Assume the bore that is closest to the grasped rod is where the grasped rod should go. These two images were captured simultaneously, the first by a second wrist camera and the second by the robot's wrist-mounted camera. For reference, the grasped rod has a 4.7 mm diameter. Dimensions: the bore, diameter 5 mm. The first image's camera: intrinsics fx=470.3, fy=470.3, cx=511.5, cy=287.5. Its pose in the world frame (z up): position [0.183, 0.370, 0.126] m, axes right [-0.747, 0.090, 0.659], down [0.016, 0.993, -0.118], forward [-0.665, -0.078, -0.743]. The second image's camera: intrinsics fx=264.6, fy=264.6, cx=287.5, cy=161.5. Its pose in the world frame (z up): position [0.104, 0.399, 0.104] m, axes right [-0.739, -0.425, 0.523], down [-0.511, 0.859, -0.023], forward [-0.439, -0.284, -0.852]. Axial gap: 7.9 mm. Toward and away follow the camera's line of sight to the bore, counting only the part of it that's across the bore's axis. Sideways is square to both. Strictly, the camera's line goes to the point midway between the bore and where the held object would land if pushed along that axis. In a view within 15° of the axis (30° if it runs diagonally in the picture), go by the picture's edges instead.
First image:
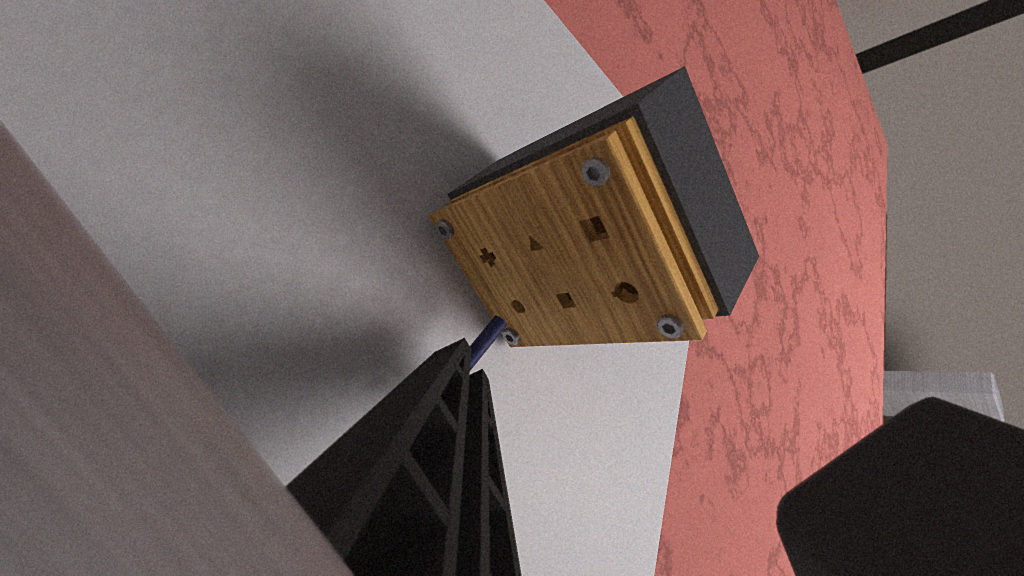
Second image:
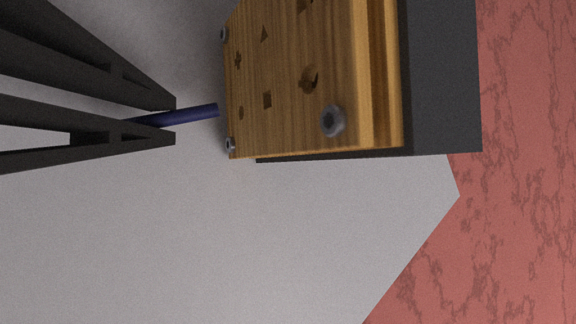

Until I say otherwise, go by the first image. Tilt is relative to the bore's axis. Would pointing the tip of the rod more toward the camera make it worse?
Yes
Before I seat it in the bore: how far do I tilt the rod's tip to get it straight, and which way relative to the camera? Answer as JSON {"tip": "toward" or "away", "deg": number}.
{"tip": "away", "deg": 17}
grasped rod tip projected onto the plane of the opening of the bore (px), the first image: (515, 305)
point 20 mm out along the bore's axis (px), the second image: (179, 109)
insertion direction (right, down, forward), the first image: [0.57, -0.56, 0.60]
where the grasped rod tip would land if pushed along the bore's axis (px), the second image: (240, 110)
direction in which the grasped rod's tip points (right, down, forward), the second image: [0.92, -0.25, 0.30]
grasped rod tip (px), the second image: (218, 109)
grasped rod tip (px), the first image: (501, 320)
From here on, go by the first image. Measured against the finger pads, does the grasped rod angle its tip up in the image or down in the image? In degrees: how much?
up, 15°
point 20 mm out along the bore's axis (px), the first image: (478, 348)
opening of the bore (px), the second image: (240, 112)
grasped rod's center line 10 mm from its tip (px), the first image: (480, 345)
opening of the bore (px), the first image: (517, 307)
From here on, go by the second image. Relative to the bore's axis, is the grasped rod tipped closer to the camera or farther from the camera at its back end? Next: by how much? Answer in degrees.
farther, 11°
